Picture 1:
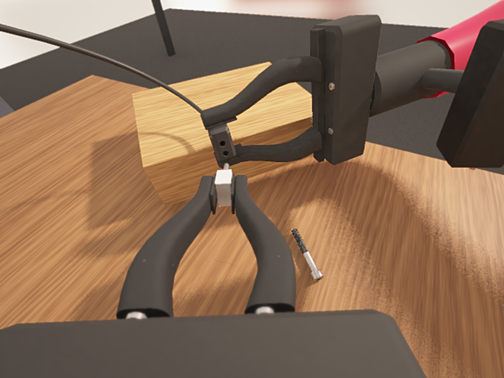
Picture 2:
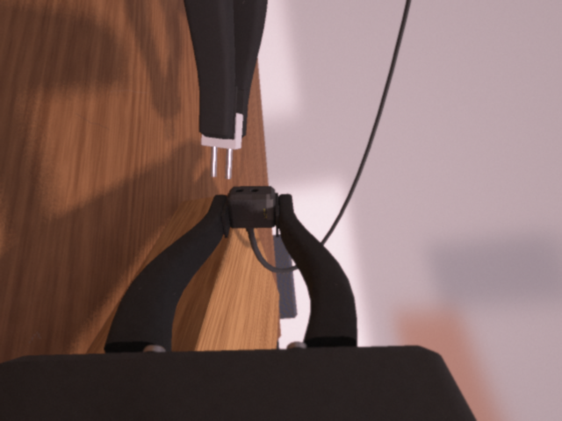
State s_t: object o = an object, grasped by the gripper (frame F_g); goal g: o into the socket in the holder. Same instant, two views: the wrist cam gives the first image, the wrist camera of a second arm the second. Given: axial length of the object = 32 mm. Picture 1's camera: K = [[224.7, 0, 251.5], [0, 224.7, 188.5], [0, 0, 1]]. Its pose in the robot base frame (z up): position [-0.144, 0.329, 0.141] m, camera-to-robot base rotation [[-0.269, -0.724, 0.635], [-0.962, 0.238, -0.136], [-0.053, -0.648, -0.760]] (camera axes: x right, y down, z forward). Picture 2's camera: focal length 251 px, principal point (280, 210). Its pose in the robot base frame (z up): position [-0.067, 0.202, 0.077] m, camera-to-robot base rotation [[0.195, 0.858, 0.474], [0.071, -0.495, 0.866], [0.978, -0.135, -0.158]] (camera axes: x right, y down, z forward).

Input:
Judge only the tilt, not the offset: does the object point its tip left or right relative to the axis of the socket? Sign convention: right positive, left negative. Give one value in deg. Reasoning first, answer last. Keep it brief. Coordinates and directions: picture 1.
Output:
Tip at (227, 170)
30 mm back along its center line: (224, 193)
If it were straight, that would be at (234, 195)
The difference has a component of 9.1 px left
At about 1.64 px/mm, that's 9.1 / 1.64 = 5.5 mm
Its back end leans asin(5.5 / 30) = 11° that way, so its tip points right
Answer: 11
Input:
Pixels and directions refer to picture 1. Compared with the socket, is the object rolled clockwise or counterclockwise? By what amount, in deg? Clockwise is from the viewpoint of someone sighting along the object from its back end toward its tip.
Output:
10° clockwise
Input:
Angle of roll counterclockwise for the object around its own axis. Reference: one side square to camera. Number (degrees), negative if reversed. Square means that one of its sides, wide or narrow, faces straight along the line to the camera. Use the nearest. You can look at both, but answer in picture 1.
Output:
11
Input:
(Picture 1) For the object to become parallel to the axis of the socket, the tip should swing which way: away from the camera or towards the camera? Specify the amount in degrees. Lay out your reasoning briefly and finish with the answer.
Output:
Tip at (227, 170)
30 mm back along its center line: (224, 193)
If it were straight, that would be at (234, 195)
The difference has a component of 4.5 px towards the camera
At about 1.27 px/mm, that's 4.5 / 1.27 = 3.5 mm
Its back end leans asin(3.5 / 30) = 7° that way, so its tip points away from the camera
Answer: 7° towards
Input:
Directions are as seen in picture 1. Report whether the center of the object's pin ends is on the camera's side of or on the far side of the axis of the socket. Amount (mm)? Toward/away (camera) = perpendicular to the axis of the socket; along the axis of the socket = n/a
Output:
13.6 mm to the far side
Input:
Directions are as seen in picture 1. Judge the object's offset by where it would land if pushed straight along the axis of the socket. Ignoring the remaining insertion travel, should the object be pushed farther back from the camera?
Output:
No.
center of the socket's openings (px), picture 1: (224, 148)
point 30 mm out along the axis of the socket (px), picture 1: (231, 171)
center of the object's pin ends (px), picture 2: (220, 177)
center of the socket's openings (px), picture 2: (247, 190)
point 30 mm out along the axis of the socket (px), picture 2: (242, 131)
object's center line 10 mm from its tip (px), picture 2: (221, 157)
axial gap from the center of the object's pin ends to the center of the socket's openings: 6.2 mm
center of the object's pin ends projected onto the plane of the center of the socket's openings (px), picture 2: (222, 188)
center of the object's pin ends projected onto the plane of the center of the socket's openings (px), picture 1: (225, 165)
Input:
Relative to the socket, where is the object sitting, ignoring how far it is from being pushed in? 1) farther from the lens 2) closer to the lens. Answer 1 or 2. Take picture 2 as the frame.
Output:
1
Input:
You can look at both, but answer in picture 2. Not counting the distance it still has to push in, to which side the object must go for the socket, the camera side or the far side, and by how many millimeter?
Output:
To the camera side, 5.2 mm.
